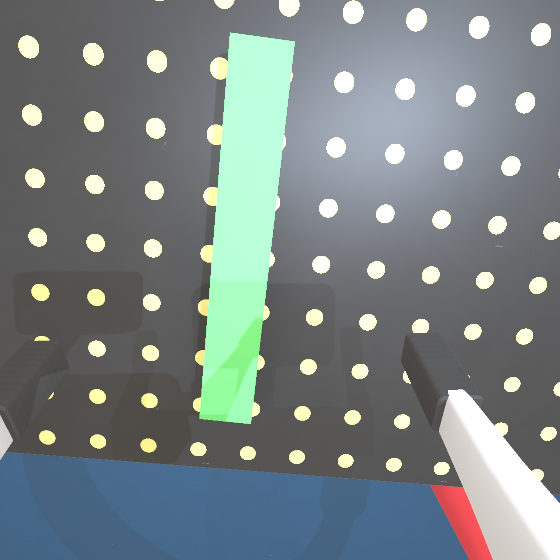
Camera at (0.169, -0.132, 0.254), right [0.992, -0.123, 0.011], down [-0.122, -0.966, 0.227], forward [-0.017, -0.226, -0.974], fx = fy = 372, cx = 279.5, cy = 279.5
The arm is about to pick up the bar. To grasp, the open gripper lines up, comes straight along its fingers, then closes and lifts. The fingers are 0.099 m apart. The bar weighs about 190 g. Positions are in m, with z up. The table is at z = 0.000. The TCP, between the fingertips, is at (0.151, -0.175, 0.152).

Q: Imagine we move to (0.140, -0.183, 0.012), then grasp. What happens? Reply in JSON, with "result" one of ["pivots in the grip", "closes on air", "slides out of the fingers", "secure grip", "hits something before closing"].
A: {"result": "secure grip"}
